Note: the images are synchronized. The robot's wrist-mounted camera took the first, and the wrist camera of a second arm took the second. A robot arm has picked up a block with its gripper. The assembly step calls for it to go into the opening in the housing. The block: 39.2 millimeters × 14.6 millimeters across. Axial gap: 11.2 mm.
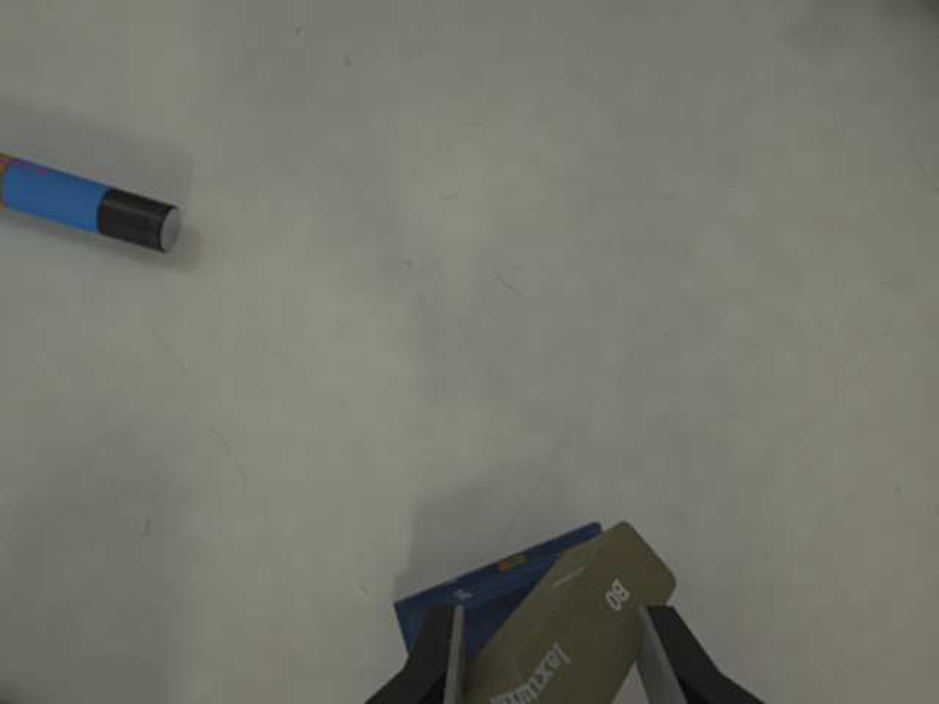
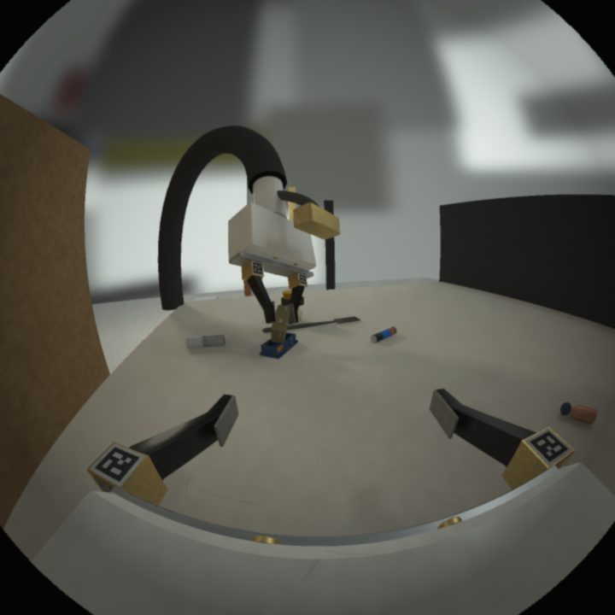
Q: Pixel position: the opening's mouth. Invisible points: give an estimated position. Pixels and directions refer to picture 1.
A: (535, 629)
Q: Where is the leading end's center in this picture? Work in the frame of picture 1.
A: (536, 649)
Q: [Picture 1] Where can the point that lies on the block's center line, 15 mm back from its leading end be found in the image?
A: (586, 626)
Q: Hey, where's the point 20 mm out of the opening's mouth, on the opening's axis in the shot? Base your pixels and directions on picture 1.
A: (575, 658)
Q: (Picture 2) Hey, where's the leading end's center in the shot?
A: (280, 329)
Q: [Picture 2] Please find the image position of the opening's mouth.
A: (279, 339)
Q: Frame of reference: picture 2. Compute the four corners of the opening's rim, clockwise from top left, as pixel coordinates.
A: (263, 344), (281, 332), (293, 334), (276, 347)
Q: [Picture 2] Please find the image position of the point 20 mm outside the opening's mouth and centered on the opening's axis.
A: (277, 322)
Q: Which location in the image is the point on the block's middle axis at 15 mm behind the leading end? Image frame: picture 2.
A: (280, 320)
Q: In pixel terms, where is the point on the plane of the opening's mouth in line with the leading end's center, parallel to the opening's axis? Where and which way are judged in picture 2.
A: (281, 338)
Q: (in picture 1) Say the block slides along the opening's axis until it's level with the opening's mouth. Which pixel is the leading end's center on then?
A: (517, 634)
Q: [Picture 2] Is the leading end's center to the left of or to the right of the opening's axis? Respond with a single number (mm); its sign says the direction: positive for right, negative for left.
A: +2.5
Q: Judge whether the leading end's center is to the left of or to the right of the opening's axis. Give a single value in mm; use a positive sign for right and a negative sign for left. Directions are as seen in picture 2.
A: +2.5
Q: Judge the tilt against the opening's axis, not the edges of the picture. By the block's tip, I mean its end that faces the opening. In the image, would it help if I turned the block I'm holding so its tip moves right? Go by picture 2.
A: Yes
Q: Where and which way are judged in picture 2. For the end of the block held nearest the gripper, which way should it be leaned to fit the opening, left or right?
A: left
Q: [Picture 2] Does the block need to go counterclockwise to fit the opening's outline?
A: No
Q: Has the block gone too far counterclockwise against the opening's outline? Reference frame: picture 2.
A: Yes
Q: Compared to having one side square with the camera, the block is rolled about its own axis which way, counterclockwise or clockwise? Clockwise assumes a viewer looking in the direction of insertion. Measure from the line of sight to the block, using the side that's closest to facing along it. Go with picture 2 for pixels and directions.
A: Clockwise
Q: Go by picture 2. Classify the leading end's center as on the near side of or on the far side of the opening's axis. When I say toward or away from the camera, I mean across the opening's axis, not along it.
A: Far side
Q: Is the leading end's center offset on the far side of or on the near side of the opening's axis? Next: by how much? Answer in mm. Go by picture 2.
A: Far side, 3.0 mm
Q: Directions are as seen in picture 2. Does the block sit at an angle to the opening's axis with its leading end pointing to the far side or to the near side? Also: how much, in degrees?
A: Far side, 31 degrees
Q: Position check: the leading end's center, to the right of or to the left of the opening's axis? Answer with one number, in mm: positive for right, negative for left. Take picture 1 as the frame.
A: -3.9
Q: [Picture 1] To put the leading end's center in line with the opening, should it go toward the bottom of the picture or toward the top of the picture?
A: Up
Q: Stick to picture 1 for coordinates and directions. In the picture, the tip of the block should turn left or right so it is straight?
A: right
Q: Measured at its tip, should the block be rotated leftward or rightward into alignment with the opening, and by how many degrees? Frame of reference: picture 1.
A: Rightward, 17°
